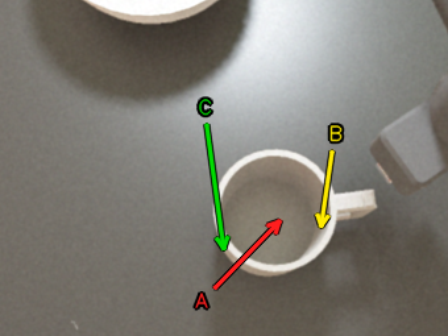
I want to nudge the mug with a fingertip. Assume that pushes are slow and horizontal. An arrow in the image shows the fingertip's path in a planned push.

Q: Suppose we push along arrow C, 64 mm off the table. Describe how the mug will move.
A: It slides, and turns counterclockwise by about 35° (seen from above).

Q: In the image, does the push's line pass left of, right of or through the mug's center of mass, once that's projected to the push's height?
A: Left of it
